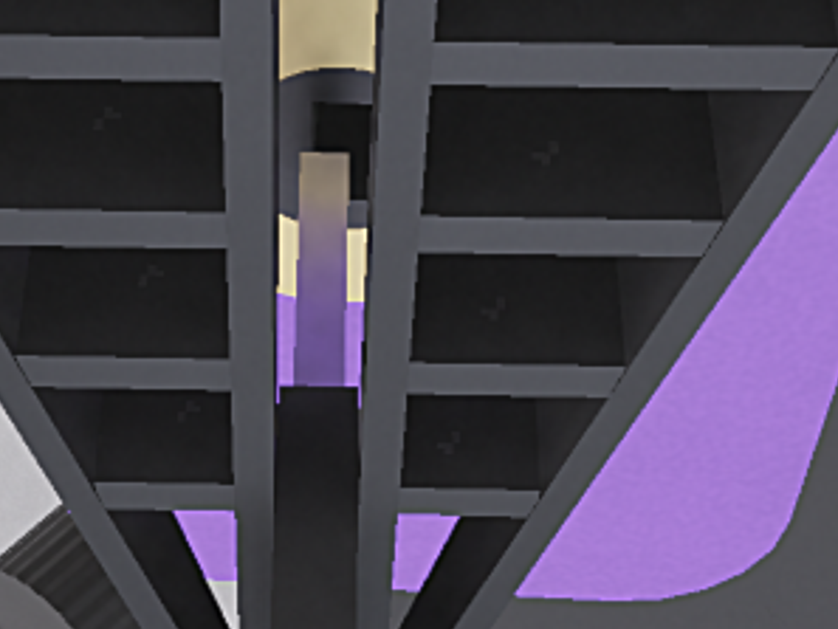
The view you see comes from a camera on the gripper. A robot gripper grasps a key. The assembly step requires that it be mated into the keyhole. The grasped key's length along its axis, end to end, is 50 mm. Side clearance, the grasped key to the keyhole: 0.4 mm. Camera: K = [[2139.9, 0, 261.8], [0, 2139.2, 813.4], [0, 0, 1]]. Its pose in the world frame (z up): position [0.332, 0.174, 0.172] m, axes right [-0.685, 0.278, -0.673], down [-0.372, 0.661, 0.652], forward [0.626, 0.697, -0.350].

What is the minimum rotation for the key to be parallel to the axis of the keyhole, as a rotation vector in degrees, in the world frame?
[-3, 3, -3]
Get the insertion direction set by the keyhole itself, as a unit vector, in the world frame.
[0.58, -0.23, -0.78]
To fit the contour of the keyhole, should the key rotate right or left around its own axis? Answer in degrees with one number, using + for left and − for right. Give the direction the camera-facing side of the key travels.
0.0
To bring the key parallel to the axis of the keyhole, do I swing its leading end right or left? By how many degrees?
2.0 deg right
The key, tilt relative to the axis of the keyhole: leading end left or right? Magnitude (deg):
2.0 deg left
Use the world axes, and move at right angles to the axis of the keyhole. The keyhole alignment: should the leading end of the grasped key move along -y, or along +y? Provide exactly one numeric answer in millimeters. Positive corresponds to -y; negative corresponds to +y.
-0.3
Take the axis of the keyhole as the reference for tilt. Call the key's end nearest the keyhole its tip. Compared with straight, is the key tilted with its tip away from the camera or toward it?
It's tilted with its tip away from the camera.
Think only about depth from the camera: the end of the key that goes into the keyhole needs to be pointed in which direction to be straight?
Toward the camera
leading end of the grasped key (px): (324, 166)
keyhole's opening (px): (341, 152)
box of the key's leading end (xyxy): [300, 152, 347, 181]
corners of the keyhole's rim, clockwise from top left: (312, 101), (373, 103), (368, 200), (310, 197)
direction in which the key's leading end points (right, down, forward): [0.03, -0.83, 0.55]
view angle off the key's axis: 39.5 deg
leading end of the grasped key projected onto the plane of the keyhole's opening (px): (325, 151)
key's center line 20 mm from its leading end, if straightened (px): (304, 432)
